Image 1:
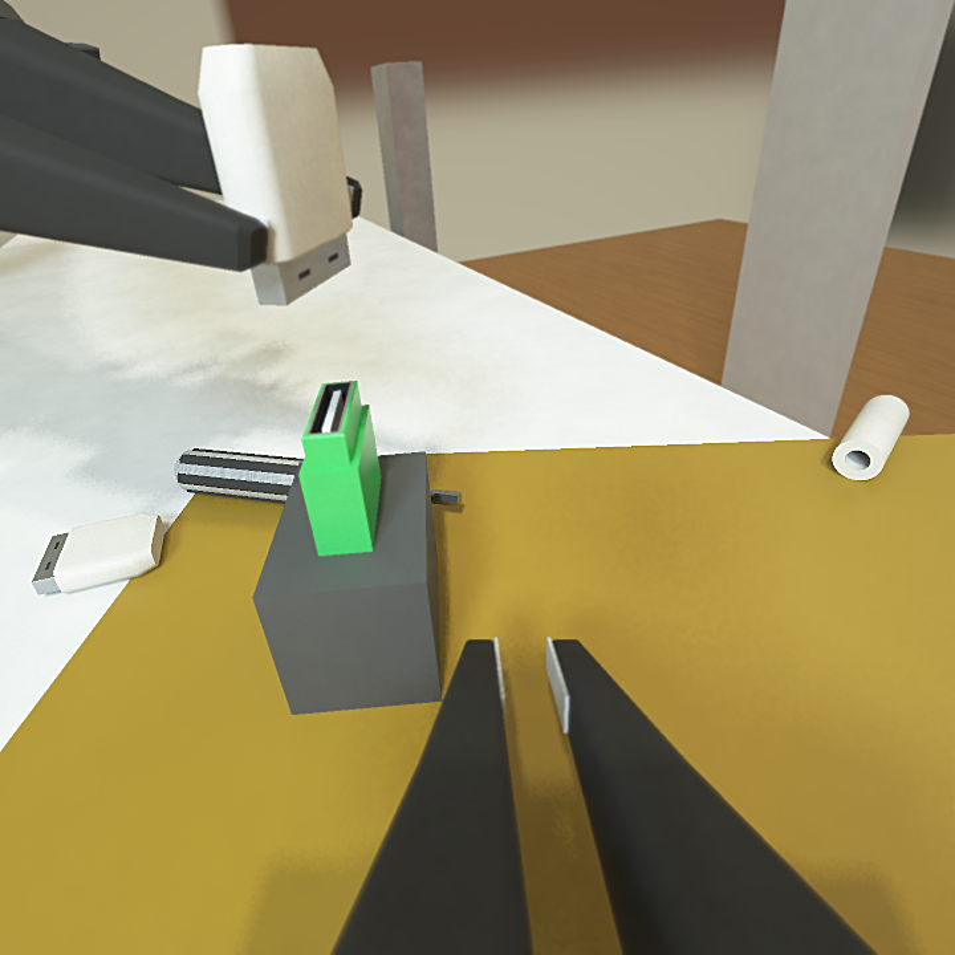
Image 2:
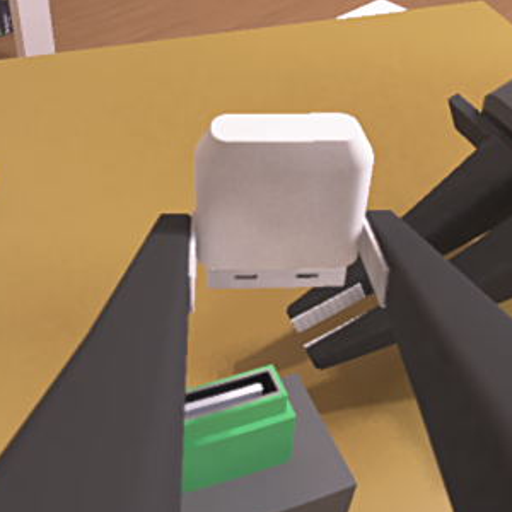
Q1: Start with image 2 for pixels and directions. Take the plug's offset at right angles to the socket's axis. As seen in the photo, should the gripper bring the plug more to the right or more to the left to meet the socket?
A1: It should bring it more to the left.
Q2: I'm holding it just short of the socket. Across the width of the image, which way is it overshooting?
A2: To the right.
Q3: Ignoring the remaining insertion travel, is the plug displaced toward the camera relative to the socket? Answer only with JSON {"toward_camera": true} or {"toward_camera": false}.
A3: {"toward_camera": false}
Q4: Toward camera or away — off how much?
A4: 9.0 mm away from the camera.
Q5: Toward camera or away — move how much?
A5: 9.0 mm toward the camera.
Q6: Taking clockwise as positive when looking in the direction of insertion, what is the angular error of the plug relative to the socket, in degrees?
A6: 18°
